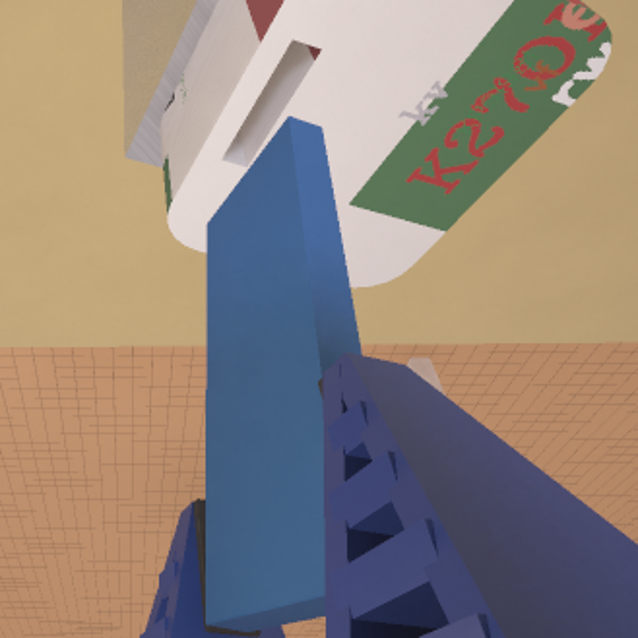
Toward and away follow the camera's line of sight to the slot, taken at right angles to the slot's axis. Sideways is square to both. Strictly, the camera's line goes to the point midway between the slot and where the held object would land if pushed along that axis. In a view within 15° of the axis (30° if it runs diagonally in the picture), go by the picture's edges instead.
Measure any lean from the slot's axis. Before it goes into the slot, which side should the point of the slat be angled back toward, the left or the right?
It should be angled back toward the left.
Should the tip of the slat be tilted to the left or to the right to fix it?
The tip should be tilted to the left.
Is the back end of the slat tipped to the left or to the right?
left
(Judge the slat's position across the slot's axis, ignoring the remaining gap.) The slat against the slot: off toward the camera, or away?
toward the camera
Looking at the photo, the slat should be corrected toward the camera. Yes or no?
No
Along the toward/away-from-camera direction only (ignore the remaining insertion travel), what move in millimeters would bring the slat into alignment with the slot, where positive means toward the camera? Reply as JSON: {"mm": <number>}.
{"mm": -2.1}
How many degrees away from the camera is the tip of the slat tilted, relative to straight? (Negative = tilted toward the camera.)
-4°
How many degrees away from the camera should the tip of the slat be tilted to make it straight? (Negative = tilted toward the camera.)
4°
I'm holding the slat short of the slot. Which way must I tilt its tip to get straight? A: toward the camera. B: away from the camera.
B
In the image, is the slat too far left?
Yes
